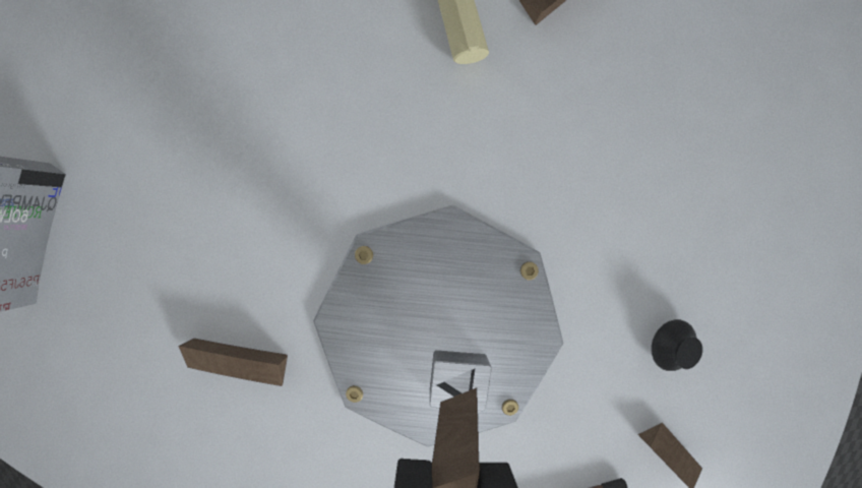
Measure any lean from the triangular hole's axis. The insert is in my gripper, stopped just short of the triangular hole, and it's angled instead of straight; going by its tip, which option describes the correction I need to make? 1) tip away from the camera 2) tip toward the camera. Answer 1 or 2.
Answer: 1
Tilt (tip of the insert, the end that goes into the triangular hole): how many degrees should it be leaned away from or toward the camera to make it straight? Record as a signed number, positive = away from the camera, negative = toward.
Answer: 4°
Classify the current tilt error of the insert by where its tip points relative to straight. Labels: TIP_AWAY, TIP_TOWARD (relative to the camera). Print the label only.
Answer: TIP_TOWARD
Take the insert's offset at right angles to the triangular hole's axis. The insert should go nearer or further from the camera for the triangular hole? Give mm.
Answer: Nearer, 2.2 mm.
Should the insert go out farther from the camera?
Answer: No
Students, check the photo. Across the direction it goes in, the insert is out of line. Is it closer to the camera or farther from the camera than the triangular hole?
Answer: Farther
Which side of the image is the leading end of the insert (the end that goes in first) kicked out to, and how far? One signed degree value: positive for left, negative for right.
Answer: -6°
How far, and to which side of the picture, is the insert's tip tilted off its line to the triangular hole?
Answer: 6° to the right
